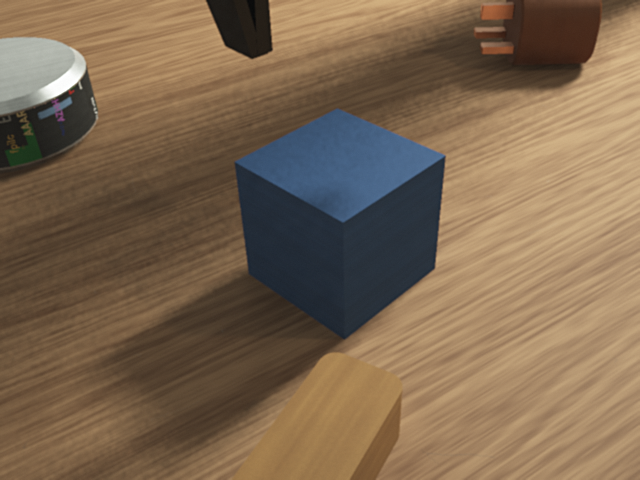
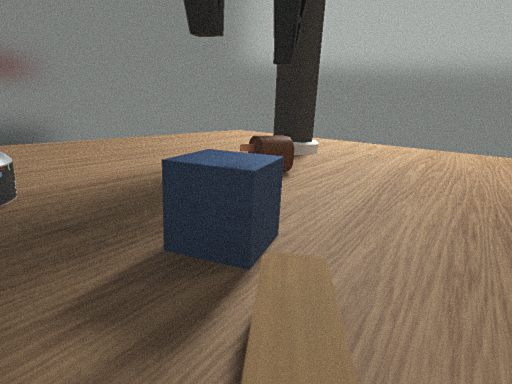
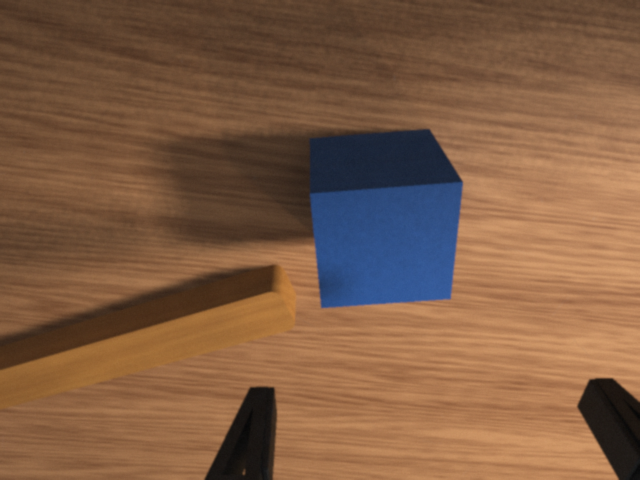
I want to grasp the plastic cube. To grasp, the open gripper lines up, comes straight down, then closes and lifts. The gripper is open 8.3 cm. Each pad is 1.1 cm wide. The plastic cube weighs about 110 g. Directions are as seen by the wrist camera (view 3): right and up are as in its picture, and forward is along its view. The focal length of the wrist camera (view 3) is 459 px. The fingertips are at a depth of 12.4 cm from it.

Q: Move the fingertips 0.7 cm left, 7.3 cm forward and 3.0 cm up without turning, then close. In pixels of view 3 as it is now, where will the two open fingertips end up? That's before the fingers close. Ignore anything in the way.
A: (276, 271) and (469, 267)

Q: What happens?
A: It's held firmly, and lifts cleanly.
